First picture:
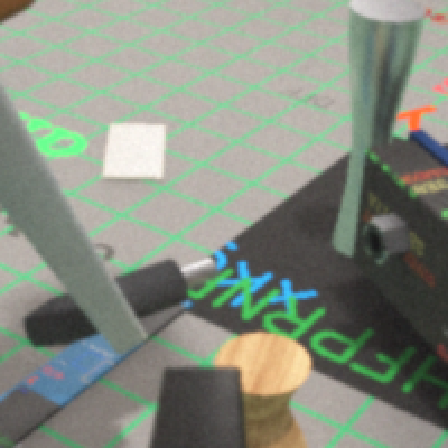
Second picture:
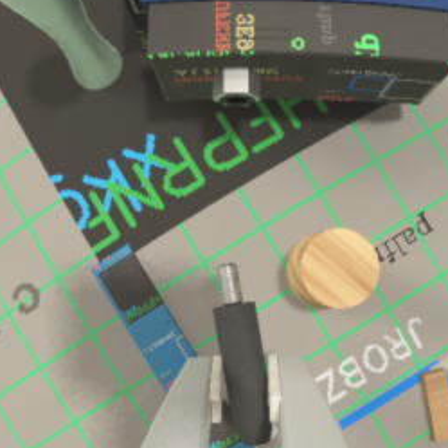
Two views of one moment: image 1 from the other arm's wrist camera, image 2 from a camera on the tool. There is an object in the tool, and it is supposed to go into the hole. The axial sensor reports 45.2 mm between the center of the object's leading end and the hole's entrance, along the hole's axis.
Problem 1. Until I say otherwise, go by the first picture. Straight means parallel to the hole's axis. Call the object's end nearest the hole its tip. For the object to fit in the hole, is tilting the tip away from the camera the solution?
No

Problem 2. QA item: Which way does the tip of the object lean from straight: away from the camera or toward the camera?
The tip leans 7° away from the camera.

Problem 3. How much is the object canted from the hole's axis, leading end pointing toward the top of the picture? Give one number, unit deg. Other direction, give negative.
6

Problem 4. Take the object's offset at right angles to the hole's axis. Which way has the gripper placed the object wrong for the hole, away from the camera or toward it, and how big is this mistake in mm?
Away from the camera, 1.7 mm.

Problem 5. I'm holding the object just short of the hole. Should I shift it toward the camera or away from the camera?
I should shift it toward the camera.
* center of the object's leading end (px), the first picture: (214, 267)
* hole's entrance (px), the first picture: (374, 242)
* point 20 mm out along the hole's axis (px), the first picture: (308, 257)
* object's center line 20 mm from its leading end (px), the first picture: (143, 292)
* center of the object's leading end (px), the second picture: (226, 263)
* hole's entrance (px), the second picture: (236, 100)
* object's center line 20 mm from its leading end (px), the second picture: (239, 338)
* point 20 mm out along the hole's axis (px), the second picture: (237, 170)
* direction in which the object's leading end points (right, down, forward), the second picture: [-0.17, -0.98, -0.11]
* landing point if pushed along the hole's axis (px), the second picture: (225, 99)
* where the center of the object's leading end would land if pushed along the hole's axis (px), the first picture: (369, 232)
